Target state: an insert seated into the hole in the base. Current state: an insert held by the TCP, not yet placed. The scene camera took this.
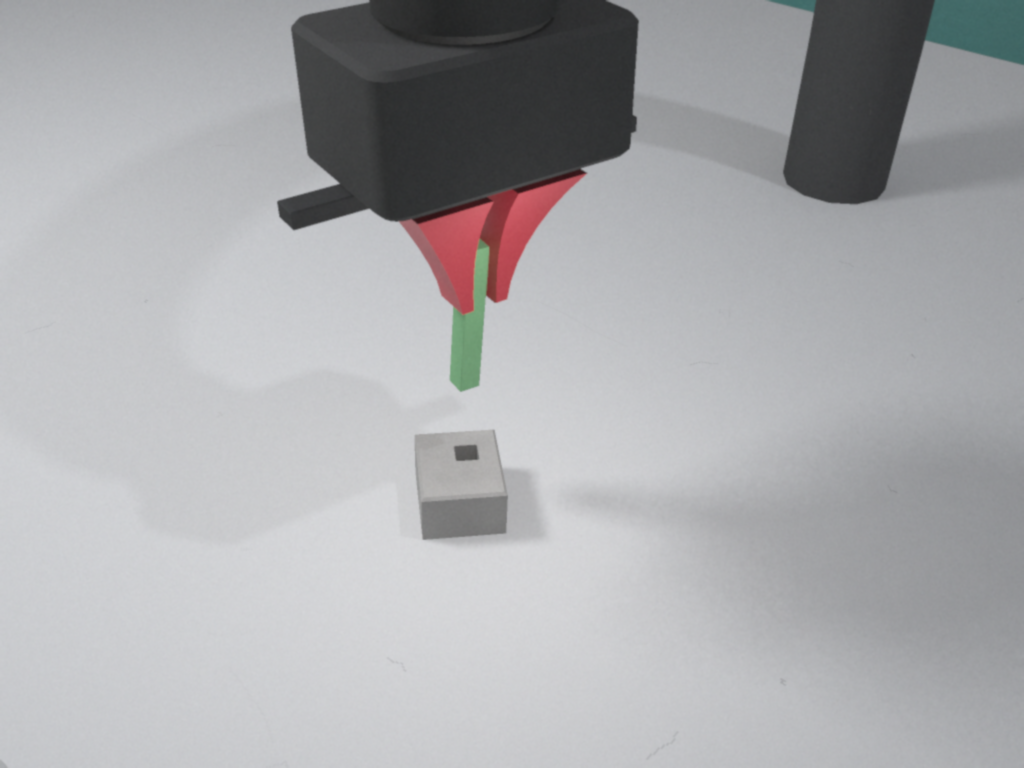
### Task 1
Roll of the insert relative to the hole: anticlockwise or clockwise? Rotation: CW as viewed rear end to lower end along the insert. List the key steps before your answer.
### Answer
Across its lower end, its midline runs from (454, 386) to (474, 379)
Matched to the hole, that would run from (453, 383) to (475, 382)
So it's rolled about 25° anticlockwise
=> anticlockwise

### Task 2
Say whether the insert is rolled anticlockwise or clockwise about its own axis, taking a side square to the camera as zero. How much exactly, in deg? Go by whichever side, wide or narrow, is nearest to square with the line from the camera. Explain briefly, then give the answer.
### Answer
Across its lower end, its midline runs from (454, 386) to (474, 379)
Square to the camera, that would run from (453, 382) to (475, 383)
So it's rolled about 33° anticlockwise
=> anticlockwise, 33°

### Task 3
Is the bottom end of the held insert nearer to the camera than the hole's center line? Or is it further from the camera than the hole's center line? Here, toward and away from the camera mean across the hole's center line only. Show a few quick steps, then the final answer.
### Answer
Lower end at (464, 382), hole at (466, 452)
Gap along the axis ≈ 31.6 mm
Pushed straight in, it lands at (463, 447)
Its miss has a component of 5.0 px further from the camera
Scale that way ≈ 1.69 px/mm
Offset = 5.0 / 1.69 = 3.0 mm
=> further

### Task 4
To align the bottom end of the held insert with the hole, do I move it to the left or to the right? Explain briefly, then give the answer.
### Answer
Lower end at (464, 382), hole at (466, 452)
Gap along the axis ≈ 31.6 mm
Pushed straight in, it lands at (463, 447)
Its miss has a component of 2.7 px to the left
Scale that way ≈ 2.58 px/mm
Offset = 2.7 / 2.58 = 1.0 mm
=> right

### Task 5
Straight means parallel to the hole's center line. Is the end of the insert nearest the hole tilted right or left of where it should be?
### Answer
left
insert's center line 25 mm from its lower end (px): (467, 327)
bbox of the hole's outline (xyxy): [453, 444, 479, 460]
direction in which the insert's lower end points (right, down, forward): [-0.07, 0.78, 0.62]
